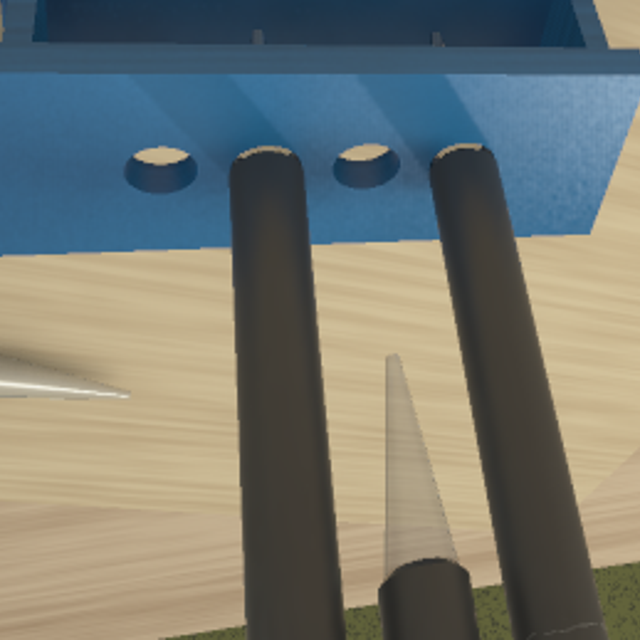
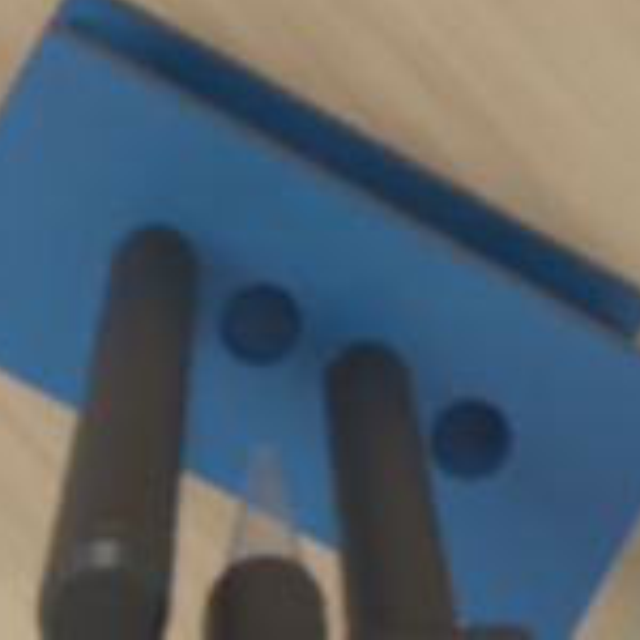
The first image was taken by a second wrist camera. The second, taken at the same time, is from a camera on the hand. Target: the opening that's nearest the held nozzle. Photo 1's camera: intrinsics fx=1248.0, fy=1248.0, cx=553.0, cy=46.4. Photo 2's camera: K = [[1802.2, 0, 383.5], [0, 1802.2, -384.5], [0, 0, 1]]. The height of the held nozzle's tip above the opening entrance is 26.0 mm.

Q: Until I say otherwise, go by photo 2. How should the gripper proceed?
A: It's lined up and straight, so guide it straight in.

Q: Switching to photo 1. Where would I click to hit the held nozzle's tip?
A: [392, 357]

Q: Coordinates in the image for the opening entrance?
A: [366, 167]

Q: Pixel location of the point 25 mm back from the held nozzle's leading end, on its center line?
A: [425, 596]

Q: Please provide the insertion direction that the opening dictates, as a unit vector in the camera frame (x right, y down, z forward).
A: [-0.21, -0.69, 0.69]

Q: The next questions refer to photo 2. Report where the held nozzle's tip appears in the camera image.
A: [262, 451]

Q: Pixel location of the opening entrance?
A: [260, 324]

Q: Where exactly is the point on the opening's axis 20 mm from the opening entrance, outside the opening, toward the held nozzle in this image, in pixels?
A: [261, 418]

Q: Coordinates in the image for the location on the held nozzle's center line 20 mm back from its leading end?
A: [264, 584]

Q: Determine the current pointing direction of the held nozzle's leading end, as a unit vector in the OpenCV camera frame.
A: [-0.07, 0.00, 1.00]

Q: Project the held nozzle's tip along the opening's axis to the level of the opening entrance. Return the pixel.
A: [261, 323]

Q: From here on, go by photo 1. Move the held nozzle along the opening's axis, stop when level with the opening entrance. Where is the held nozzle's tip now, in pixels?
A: [366, 167]

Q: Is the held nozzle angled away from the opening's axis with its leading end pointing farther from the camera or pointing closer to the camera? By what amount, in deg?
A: 0°
